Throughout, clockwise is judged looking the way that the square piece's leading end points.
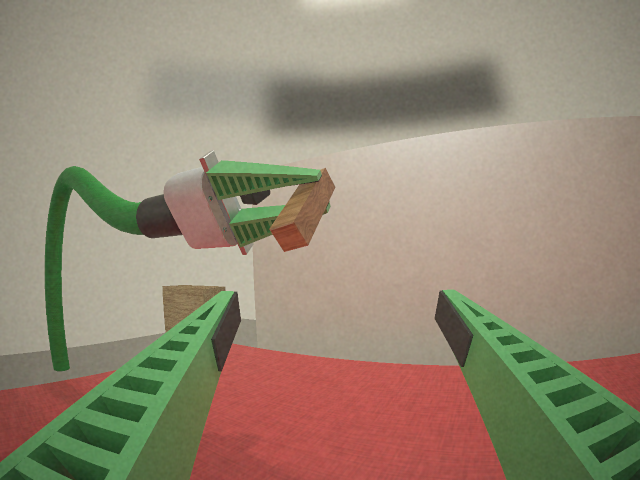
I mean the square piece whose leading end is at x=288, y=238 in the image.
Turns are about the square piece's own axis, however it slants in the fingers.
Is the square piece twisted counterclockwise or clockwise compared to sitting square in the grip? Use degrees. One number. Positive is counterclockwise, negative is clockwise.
-12

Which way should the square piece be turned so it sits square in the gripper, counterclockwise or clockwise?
counterclockwise
